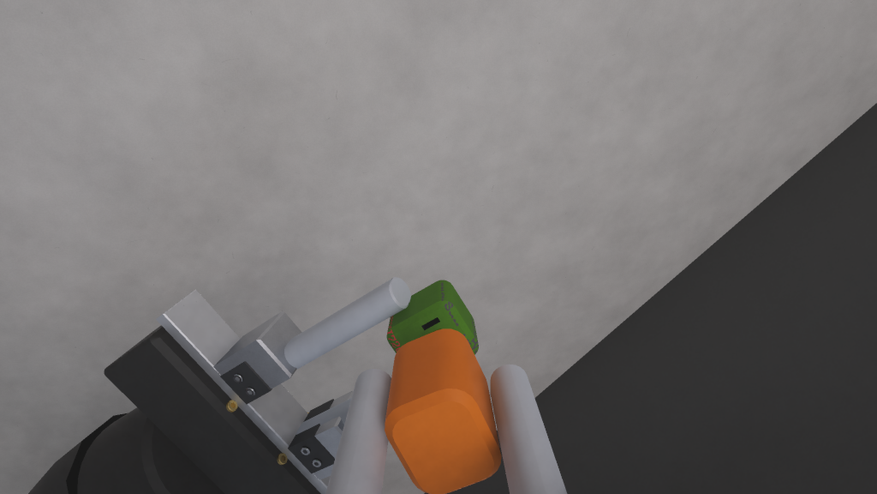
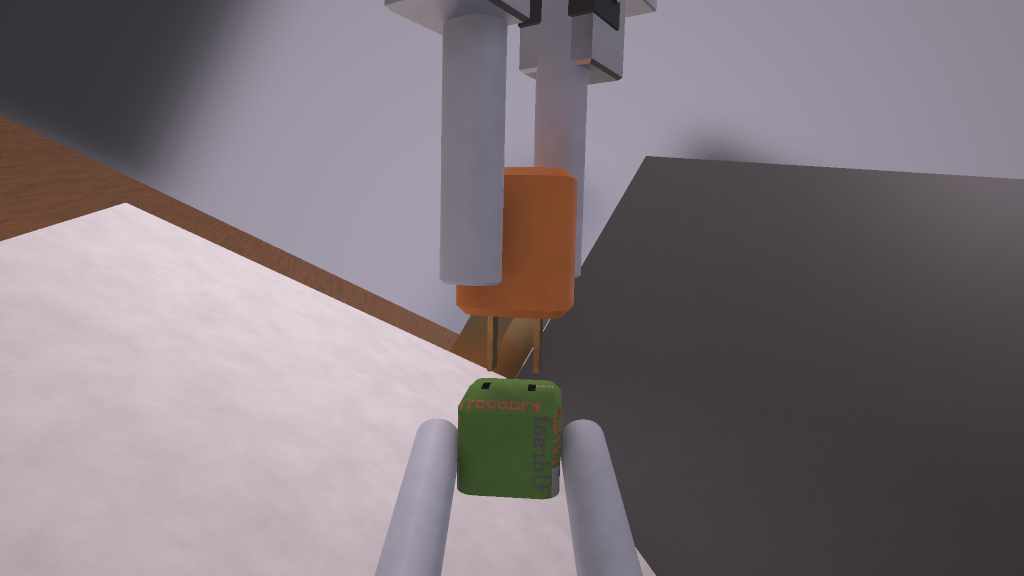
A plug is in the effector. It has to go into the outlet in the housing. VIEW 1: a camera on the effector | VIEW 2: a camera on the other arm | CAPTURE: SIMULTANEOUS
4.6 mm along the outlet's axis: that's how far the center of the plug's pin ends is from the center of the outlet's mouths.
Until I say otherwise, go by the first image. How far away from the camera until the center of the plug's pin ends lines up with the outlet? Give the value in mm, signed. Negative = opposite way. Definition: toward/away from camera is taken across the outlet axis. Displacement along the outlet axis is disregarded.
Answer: -1.6

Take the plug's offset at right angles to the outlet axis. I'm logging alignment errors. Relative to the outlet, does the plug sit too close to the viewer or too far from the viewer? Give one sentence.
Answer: It sits too far from the viewer.

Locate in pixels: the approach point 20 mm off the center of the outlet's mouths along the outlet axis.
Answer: (440, 365)

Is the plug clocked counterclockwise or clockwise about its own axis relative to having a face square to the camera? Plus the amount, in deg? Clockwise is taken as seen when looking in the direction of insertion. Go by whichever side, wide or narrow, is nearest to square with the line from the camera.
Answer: 22.5° counterclockwise

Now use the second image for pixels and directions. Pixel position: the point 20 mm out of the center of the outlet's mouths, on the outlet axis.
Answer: (510, 314)

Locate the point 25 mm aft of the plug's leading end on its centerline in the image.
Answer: (516, 280)

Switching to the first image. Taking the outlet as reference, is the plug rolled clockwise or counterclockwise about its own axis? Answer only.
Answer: Clockwise

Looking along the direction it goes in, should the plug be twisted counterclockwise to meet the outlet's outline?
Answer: Yes.

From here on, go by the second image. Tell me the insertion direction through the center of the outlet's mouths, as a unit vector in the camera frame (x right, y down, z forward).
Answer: [-0.02, 1.00, 0.09]

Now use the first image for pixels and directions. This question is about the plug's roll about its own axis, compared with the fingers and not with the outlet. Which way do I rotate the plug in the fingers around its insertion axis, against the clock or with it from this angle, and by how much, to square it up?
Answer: With the clock, 22.5°

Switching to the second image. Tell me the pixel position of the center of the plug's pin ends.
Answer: (514, 370)

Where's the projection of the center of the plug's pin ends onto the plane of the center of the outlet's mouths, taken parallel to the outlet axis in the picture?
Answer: (514, 387)

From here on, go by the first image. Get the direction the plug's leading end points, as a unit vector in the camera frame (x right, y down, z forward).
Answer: [-0.01, -0.29, 0.96]

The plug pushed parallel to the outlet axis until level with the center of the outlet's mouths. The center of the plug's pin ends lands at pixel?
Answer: (440, 340)

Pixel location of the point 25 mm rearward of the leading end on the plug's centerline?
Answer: (441, 385)

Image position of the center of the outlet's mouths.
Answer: (439, 337)

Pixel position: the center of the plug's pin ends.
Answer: (440, 346)

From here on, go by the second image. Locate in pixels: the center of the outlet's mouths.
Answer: (508, 386)

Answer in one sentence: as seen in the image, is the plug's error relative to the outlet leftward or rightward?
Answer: Its error is rightward.

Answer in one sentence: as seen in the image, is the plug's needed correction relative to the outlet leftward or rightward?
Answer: Its needed correction is leftward.
